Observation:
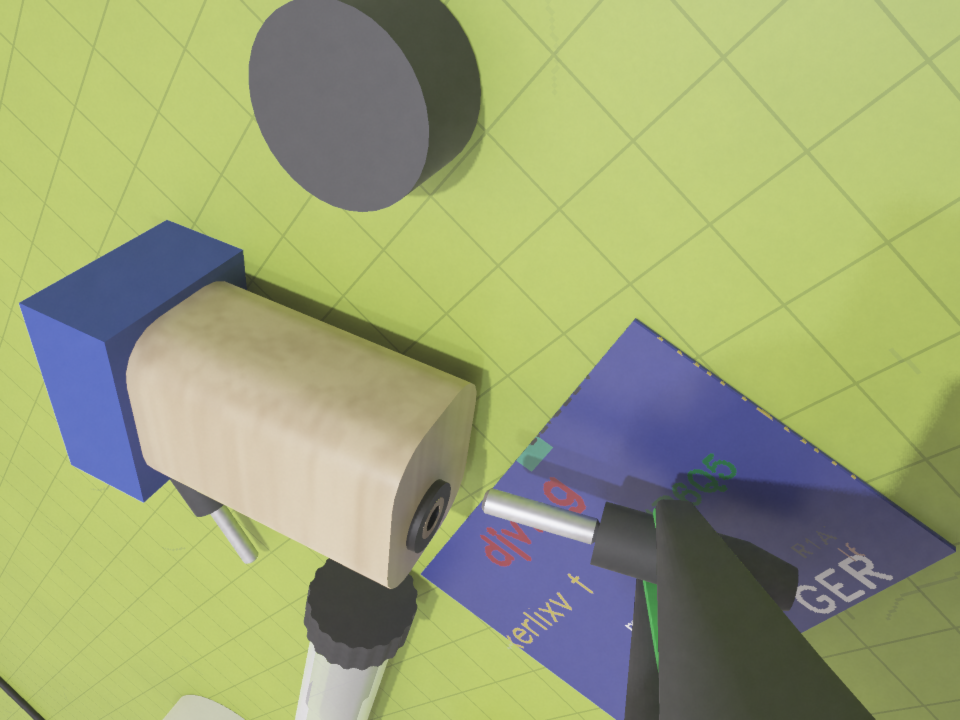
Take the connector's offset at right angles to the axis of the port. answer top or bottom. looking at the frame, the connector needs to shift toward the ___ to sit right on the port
bottom
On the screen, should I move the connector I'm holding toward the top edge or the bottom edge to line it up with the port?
bottom
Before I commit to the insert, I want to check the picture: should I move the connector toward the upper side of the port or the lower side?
Move it toward the lower side in the picture.
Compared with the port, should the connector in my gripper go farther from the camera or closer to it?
It should go farther from the camera.
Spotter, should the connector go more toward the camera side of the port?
No
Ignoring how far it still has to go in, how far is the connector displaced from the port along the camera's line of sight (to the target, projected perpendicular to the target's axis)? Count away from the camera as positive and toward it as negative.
-4.8 mm
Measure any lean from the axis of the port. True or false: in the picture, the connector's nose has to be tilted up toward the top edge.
True
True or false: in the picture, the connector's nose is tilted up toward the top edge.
False
